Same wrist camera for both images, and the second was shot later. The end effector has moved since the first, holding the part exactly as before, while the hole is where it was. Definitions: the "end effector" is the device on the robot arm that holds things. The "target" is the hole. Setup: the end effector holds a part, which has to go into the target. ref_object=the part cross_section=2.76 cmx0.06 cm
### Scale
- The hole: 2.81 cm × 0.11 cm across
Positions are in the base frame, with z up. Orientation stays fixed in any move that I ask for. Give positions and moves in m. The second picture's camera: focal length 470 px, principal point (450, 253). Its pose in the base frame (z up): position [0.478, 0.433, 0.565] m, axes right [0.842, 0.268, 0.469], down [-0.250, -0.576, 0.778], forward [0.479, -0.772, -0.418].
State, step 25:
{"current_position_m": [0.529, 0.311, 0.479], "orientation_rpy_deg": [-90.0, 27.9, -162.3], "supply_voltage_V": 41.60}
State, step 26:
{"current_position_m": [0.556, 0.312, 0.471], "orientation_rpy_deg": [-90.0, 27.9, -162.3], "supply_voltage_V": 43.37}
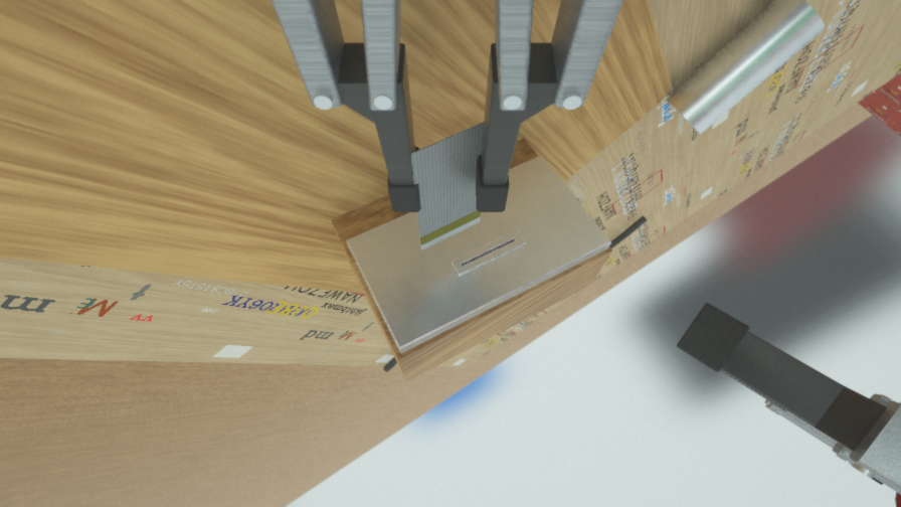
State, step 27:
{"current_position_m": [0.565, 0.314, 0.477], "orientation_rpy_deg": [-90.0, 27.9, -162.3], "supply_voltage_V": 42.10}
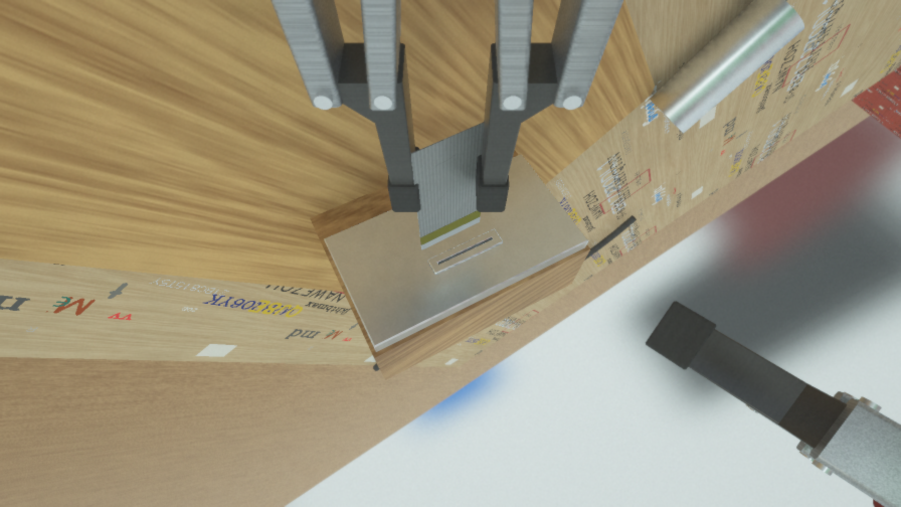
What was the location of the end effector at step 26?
[0.556, 0.312, 0.471]

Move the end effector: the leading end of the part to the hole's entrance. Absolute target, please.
[0.578, 0.298, 0.477]
